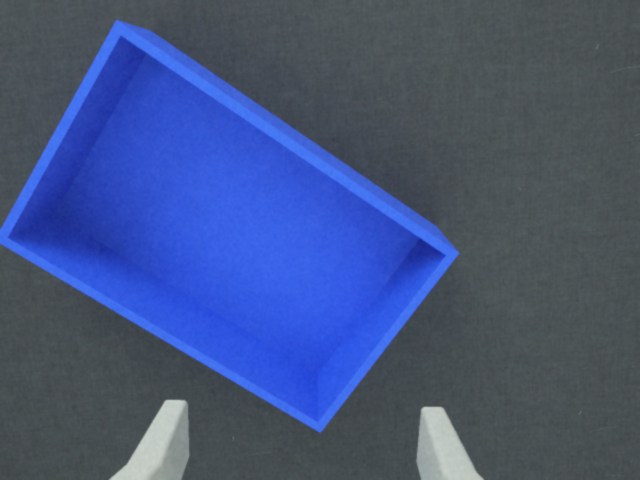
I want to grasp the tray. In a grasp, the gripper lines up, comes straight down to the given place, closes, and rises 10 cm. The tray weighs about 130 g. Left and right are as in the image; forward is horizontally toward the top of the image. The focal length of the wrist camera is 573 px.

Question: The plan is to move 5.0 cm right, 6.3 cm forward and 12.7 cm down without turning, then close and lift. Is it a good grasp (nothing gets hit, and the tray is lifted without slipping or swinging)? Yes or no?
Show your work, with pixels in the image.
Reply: Open fingertips: (344, 153) and (483, 158)
Their height above the table: 1.4 cm
Way in: a finger hits the tray at (332, 178).
Answer: No
